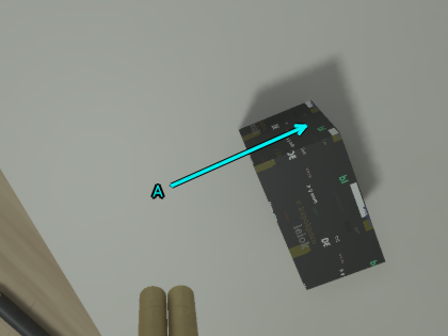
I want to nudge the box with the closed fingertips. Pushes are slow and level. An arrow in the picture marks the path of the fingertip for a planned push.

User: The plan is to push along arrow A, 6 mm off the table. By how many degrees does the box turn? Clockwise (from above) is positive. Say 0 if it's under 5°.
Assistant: 57
